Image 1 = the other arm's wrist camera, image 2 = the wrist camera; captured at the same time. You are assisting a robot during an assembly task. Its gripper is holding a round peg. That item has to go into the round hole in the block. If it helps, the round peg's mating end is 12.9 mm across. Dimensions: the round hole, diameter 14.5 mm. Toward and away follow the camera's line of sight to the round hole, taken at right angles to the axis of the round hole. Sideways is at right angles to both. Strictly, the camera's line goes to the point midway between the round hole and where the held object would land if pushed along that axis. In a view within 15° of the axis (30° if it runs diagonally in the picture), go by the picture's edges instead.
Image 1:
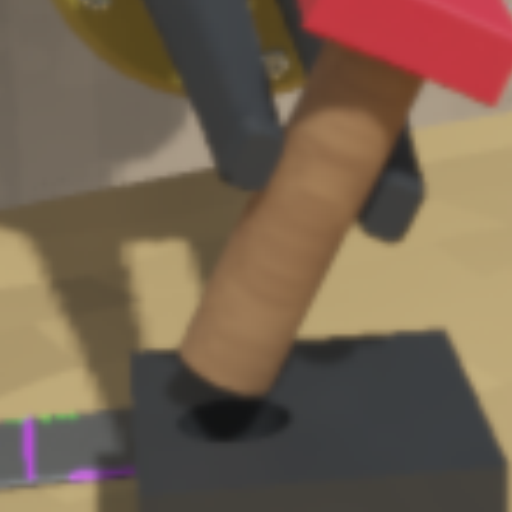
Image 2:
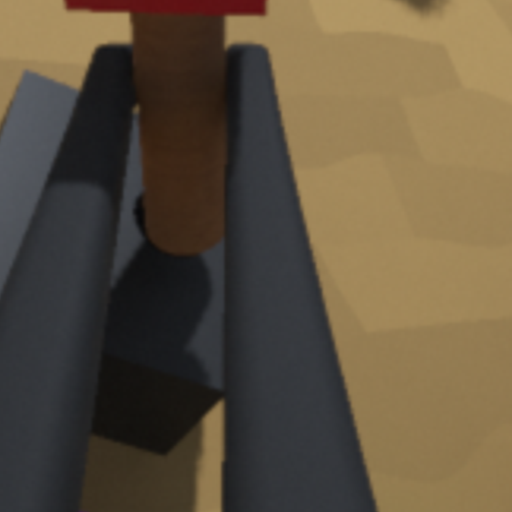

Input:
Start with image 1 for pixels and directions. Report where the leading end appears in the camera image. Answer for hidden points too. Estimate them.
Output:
[225, 364]
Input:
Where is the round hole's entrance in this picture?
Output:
[234, 420]
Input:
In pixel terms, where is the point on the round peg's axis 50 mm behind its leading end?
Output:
[398, 16]
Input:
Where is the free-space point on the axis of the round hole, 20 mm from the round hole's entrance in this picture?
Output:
[226, 268]
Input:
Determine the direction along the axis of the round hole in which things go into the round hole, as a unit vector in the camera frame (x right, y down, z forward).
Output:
[-0.02, 0.89, 0.46]
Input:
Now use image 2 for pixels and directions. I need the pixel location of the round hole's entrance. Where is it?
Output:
[173, 220]
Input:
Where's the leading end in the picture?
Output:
[186, 225]
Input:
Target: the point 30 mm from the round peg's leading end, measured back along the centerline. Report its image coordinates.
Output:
[180, 73]
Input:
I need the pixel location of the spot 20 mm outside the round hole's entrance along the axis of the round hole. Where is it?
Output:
[225, 148]
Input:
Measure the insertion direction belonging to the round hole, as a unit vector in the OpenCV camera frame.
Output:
[-0.44, 0.65, 0.63]
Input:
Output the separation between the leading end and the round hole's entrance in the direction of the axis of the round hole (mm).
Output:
5.6 mm
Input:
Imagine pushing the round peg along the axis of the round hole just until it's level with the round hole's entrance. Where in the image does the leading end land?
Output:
[172, 243]
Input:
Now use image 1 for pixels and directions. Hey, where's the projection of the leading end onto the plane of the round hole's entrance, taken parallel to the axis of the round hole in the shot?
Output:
[228, 406]
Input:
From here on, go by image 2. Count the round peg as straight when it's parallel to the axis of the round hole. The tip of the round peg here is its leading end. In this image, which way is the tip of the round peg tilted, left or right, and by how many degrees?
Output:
Right, 26.7 degrees
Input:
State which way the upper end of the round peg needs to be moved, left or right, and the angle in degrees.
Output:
Right, 26.7 degrees
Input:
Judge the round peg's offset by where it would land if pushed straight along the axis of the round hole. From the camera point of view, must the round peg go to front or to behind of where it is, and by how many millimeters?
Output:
To behind, 4.3 mm
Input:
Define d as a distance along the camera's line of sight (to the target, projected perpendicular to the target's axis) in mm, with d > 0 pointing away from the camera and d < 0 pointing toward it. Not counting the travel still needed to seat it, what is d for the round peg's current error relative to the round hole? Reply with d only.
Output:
-4.3
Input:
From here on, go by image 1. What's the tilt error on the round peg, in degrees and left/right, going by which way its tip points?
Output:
26.5° left
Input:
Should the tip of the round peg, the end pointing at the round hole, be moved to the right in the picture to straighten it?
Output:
Yes
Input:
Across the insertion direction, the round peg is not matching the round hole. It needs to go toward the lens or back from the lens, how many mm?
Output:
Toward the lens, 4.7 mm.
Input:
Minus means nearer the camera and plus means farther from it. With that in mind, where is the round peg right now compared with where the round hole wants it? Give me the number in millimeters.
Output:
+4.7 mm
